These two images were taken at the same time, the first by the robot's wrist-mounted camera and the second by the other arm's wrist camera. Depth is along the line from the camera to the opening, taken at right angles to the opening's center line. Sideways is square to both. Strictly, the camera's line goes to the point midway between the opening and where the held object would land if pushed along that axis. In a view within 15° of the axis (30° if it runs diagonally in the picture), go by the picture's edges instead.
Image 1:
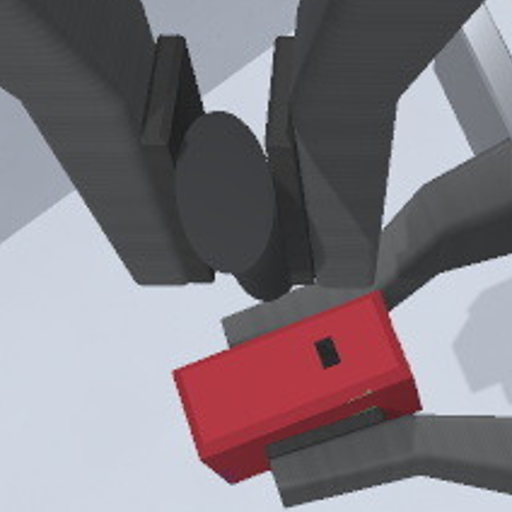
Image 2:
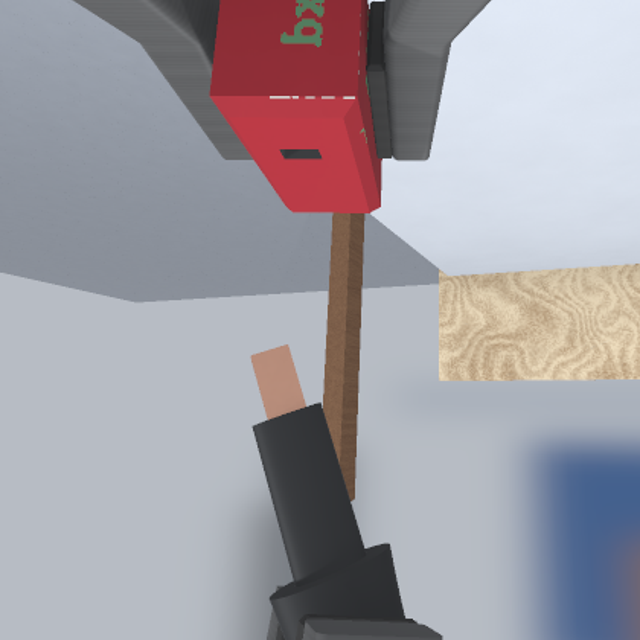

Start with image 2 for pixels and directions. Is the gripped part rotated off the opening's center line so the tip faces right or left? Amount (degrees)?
Left, 19°
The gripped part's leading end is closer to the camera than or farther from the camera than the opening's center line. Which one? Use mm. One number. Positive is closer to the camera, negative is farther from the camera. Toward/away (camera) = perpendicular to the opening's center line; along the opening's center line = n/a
-0.5
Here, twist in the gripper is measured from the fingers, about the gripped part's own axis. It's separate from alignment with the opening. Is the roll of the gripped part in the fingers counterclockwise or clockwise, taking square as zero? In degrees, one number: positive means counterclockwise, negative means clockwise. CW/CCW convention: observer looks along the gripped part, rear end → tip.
7
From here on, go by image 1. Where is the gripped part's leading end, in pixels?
(287, 270)
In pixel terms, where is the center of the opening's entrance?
(327, 352)
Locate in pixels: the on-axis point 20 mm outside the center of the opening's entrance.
(294, 286)
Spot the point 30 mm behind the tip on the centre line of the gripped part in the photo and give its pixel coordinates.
(244, 216)
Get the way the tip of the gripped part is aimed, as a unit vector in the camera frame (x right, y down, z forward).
[-0.02, -0.04, 1.00]
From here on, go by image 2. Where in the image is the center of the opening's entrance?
(301, 154)
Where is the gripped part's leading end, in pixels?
(269, 351)
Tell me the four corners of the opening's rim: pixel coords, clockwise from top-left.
(279, 149), (318, 149), (322, 159), (284, 159)
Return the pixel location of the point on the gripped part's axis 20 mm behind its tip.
(331, 568)
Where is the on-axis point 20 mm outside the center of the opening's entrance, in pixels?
(288, 345)
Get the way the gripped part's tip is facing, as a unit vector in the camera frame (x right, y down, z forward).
[-0.34, -0.91, 0.24]
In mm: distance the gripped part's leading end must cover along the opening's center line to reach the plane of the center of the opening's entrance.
20.5 mm
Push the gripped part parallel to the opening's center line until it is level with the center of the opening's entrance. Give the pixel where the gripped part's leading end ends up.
(283, 154)
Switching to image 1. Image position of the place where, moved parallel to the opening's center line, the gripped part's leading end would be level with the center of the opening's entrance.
(322, 340)
